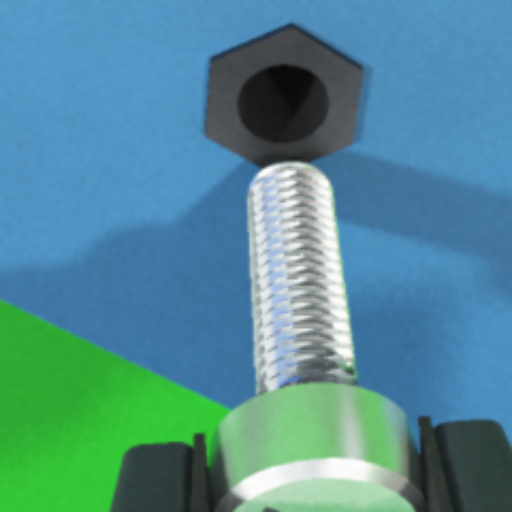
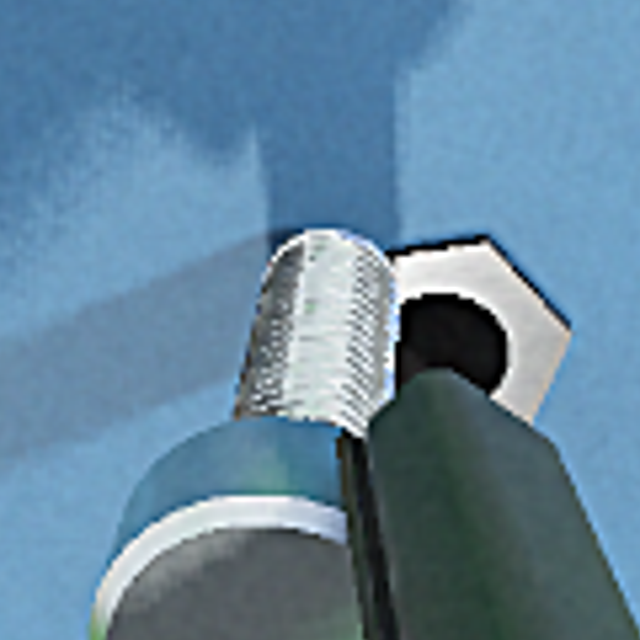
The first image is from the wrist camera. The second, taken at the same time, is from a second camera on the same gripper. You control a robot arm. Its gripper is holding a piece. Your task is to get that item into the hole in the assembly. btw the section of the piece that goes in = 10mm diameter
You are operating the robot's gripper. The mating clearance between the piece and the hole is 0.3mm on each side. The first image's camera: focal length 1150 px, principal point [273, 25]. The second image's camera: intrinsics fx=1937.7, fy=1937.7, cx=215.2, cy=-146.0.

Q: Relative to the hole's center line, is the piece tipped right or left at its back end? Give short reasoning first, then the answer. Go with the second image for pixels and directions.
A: Tip at [331, 289]
30 mm back along its center line: [292, 530]
If it were straight, that would be at [342, 569]
The difference has a component of 45.6 px left
At about 17.66 px/mm, that's 45.6 / 17.66 = 2.6 mm
Its back end leans asin(2.6 / 30) = 5° that way, so its tip points right
Final answer: Left
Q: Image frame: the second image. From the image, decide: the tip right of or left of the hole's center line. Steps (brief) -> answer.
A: Tip at [331, 289], hole at [438, 355]
Gap along the axis ≈ 2.2 mm
Pushed straight in, it lands at [330, 273]
Its miss has a component of 100.1 px left
Scale that way ≈ 13.73 px/mm
Offset = 100.1 / 13.73 = 7.3 mm
Final answer: Left
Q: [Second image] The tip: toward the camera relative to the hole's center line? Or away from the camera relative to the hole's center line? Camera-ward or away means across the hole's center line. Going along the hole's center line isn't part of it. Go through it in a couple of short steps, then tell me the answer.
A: The second image: tip at [331, 289], hole at [438, 355]
The first image: tip at [289, 191], hole at [283, 104]
Let g be the gap along the axis, d the offset away from the second image's camera, and s the offset to the right in the second image
s ≈ -7.3 mm
In the second image it looks -5.3 mm out along the axis: 0.55 g + 0.84 d + 0.04 s = -5.3
In the first image it looks 10.0 mm out along the axis: 0.53 g - 0.59 d - 0.61 s = 10.0
Solving: g = 2.2 mm, d = -7.4 mm
Final answer: Toward
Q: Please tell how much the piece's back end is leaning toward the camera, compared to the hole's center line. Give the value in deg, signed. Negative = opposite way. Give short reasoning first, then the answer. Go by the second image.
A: Tip at [331, 289]
30 mm back along its center line: [292, 530]
If it were straight, that would be at [342, 569]
The difference has a component of 40.3 px toward the camera
At about 14.79 px/mm, that's 40.3 / 14.79 = 2.7 mm
Its back end leans asin(2.7 / 30) = 5° that way, so its tip points away from the camera
Final answer: +5
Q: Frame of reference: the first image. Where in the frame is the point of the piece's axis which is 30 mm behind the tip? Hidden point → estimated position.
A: [309, 410]
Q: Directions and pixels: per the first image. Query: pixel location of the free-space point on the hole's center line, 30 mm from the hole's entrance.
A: [300, 279]
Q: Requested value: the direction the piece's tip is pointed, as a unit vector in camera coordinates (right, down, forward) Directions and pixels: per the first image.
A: [-0.05, -0.57, 0.82]
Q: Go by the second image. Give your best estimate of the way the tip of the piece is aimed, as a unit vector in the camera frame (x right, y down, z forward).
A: [0.13, -0.24, 0.96]
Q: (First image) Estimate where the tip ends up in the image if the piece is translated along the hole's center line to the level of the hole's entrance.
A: [288, 179]
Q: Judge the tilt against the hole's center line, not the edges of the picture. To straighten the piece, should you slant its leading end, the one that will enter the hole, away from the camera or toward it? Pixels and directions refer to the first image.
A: away
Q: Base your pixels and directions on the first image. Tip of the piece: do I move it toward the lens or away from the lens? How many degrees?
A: Away from the lens, 7°
